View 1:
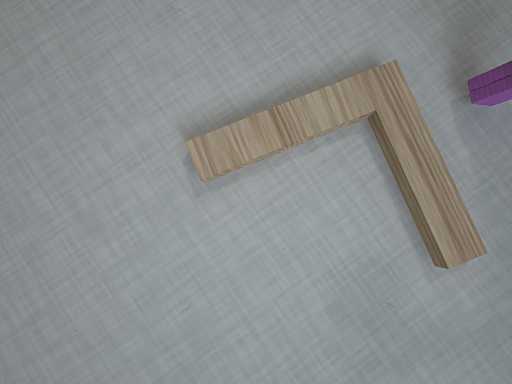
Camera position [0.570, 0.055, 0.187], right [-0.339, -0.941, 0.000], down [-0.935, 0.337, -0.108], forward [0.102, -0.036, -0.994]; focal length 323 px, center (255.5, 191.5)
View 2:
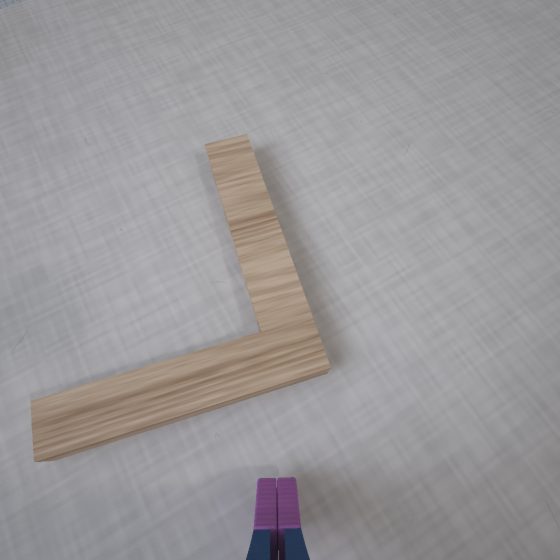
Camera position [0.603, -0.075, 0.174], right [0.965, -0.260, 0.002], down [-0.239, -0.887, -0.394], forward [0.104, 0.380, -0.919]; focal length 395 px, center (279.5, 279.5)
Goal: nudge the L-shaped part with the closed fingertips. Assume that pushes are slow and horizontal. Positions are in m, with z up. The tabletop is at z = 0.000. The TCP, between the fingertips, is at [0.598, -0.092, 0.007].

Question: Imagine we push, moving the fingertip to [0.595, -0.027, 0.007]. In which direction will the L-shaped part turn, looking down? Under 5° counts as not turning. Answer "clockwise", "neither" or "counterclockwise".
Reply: neither

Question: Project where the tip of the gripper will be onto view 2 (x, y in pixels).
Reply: [230, 338]

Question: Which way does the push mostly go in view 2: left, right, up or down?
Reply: up

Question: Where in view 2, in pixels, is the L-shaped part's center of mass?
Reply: [221, 305]

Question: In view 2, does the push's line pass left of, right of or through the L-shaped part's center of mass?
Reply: Through it
